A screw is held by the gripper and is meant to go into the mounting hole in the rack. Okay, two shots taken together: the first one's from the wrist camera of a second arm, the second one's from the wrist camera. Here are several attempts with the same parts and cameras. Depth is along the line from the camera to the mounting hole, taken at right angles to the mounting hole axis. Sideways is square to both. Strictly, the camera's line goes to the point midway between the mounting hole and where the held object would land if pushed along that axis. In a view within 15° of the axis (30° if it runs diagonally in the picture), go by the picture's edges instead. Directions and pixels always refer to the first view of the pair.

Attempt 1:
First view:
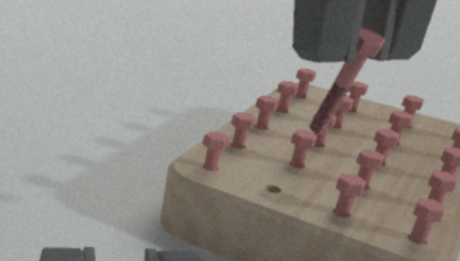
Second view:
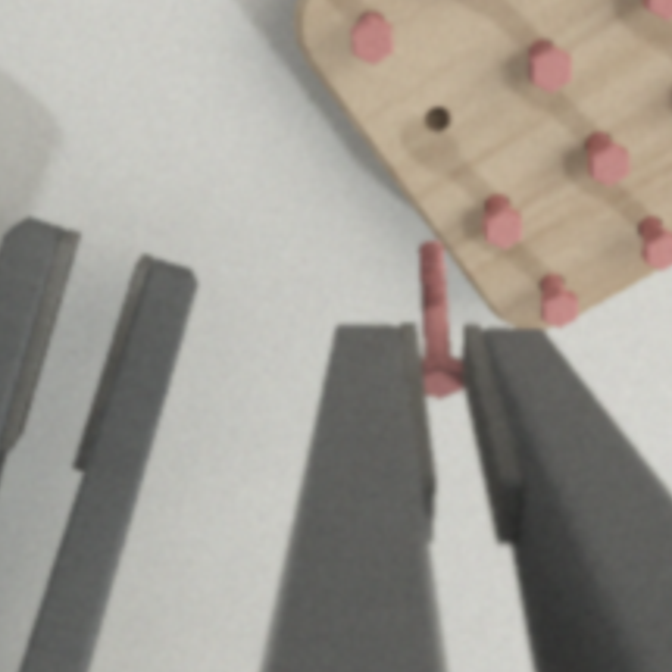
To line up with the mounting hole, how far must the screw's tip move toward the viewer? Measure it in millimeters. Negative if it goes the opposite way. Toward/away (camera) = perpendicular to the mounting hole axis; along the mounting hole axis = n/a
-7.8

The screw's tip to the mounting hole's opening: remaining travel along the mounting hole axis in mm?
17.6 mm

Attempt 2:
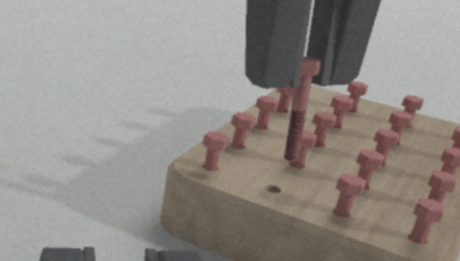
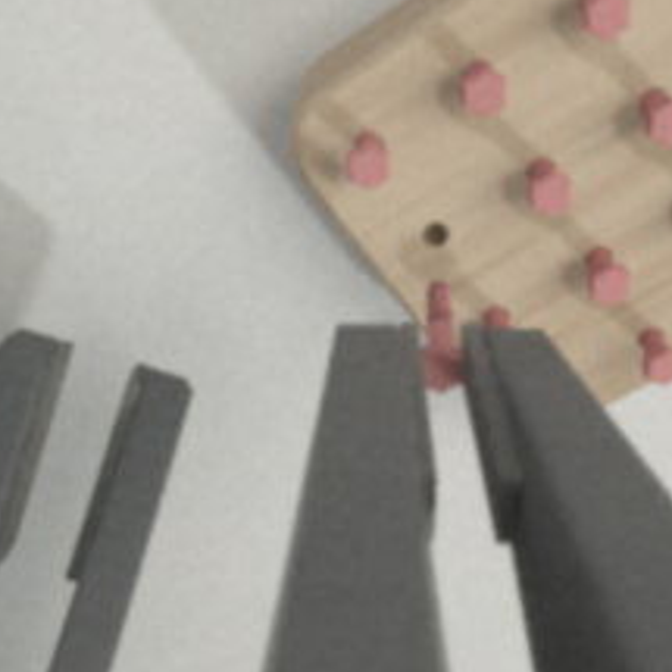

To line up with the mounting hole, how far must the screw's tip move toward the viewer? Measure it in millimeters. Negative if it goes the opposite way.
-2.3

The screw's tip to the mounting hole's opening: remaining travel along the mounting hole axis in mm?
8.4 mm

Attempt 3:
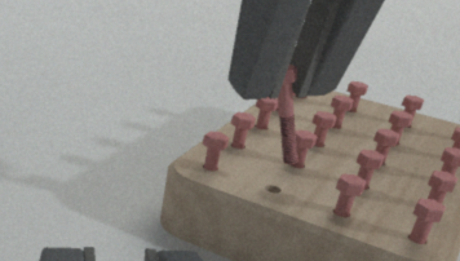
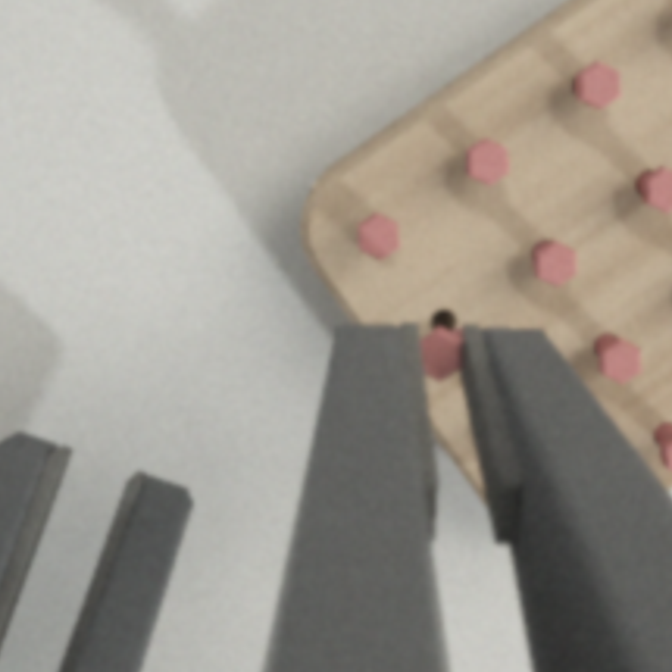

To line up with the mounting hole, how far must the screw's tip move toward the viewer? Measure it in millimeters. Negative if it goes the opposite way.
1.4

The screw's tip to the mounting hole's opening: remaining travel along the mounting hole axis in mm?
6.3 mm

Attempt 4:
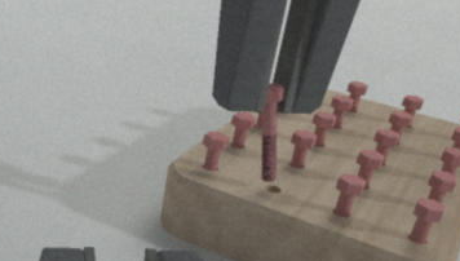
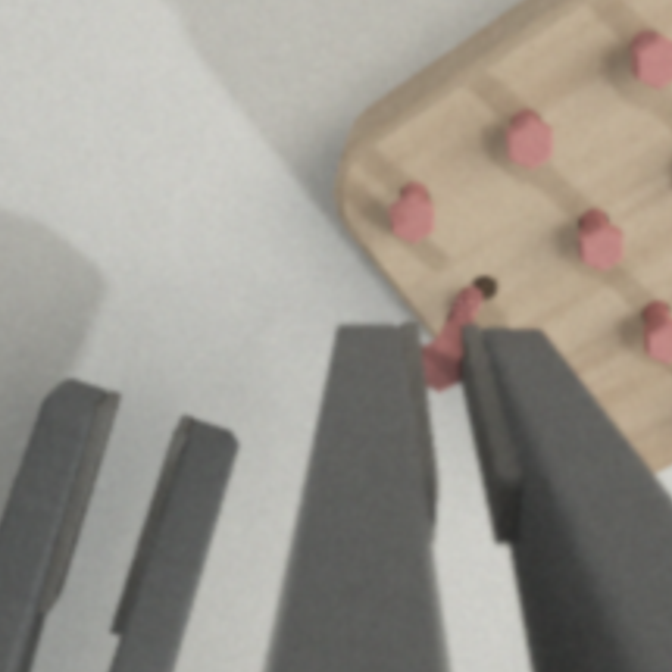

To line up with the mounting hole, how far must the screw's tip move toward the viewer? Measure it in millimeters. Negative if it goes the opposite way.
-1.1

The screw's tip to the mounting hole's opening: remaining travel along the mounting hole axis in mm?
2.5 mm

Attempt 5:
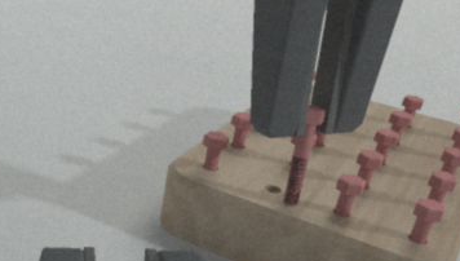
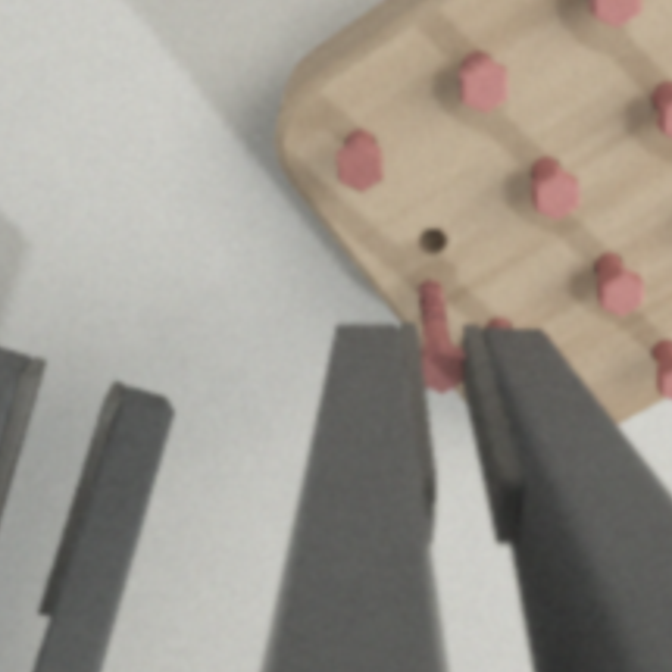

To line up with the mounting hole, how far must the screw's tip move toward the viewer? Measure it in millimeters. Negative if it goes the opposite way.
-4.7

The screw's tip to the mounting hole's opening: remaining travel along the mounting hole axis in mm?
0.2 mm
